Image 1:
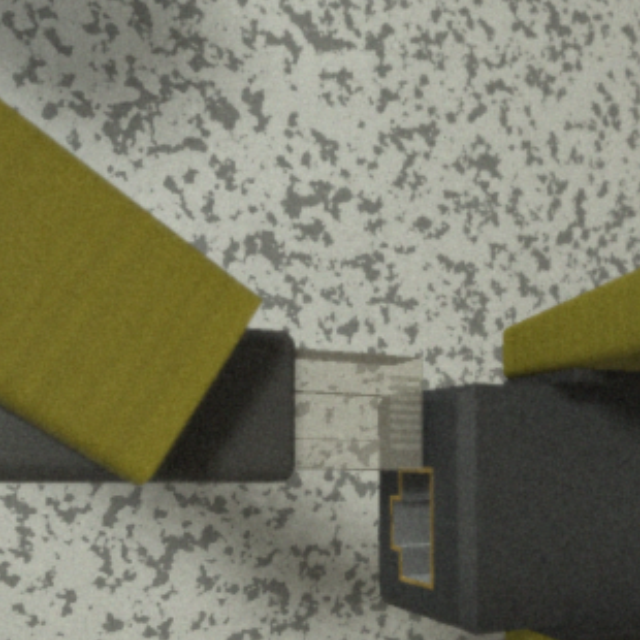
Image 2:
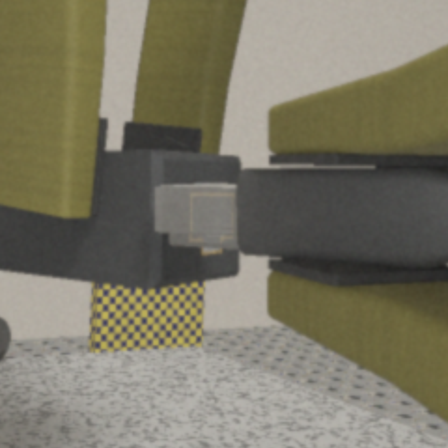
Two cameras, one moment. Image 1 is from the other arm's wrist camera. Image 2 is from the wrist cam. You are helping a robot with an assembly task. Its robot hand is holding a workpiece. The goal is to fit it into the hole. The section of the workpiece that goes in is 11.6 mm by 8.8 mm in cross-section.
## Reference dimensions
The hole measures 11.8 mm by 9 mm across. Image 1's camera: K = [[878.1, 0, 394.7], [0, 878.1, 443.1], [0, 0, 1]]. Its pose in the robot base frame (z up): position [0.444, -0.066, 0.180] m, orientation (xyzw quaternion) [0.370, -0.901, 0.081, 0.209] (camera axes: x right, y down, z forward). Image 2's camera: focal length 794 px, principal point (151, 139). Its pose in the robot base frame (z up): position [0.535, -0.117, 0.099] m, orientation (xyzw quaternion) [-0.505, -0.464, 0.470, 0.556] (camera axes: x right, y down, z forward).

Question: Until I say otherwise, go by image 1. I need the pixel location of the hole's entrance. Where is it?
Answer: (415, 525)

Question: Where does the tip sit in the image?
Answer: (409, 415)

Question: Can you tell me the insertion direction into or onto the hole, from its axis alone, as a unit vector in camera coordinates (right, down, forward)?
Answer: [0.89, 0.00, 0.45]

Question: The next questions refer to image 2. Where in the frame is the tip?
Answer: (177, 207)

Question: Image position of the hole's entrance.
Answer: (212, 216)

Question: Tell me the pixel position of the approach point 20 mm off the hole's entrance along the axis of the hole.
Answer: (324, 222)

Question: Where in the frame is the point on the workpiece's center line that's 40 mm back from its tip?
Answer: (442, 214)

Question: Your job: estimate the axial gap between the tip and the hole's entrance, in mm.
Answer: 2 mm

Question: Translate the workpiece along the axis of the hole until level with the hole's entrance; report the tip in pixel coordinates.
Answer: (169, 206)

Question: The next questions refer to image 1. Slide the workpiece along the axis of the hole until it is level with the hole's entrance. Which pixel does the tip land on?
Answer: (422, 415)

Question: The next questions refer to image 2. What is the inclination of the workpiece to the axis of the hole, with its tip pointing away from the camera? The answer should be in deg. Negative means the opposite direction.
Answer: 1

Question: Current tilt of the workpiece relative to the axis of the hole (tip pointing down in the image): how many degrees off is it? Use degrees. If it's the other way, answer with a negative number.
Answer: 1

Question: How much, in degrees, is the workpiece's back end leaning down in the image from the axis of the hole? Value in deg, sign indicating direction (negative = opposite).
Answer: -1

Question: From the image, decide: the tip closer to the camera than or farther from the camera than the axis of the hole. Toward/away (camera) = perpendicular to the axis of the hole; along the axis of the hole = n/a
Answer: closer

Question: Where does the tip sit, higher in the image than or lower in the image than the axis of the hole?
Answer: higher

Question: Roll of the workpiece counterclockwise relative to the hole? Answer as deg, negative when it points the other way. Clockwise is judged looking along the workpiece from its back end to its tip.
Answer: 2

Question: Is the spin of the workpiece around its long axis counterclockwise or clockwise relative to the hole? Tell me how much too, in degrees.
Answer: counterclockwise, 2°
